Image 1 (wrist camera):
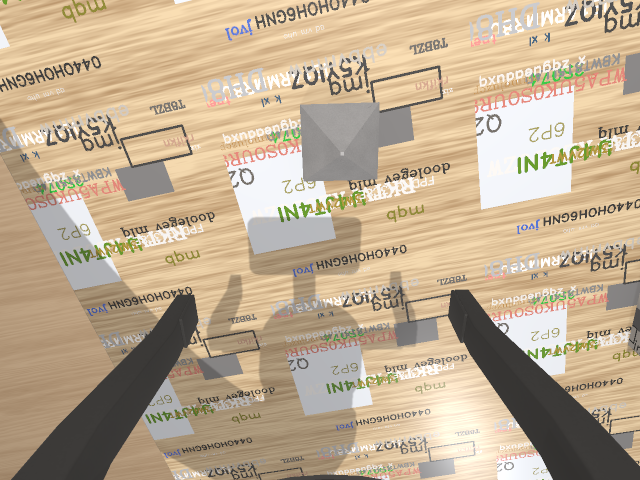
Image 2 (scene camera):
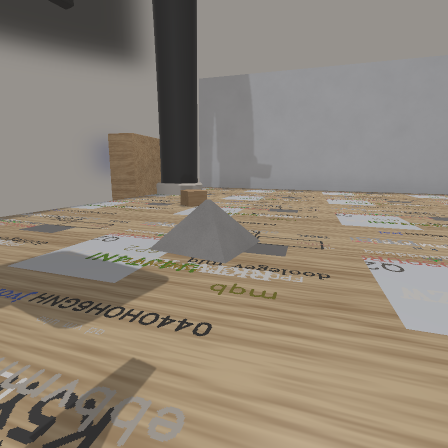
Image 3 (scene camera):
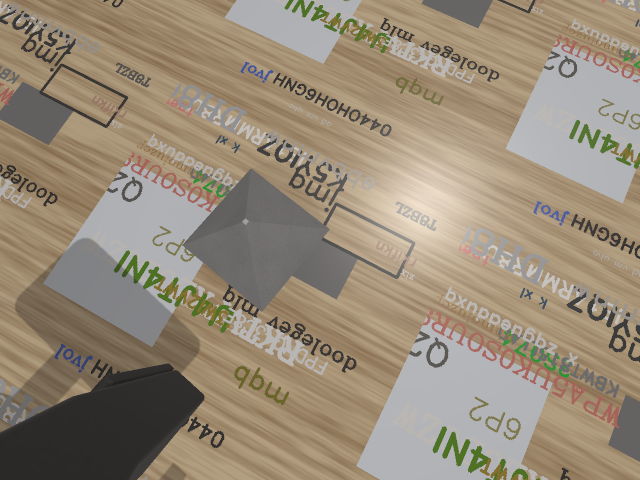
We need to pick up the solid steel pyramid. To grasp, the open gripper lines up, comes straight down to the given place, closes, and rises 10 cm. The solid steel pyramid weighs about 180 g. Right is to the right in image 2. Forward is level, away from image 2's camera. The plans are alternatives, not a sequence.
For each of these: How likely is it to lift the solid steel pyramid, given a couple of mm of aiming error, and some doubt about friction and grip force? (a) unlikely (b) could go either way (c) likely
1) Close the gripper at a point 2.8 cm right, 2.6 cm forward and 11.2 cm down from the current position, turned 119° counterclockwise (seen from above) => a
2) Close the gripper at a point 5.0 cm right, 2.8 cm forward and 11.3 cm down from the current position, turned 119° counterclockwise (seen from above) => a
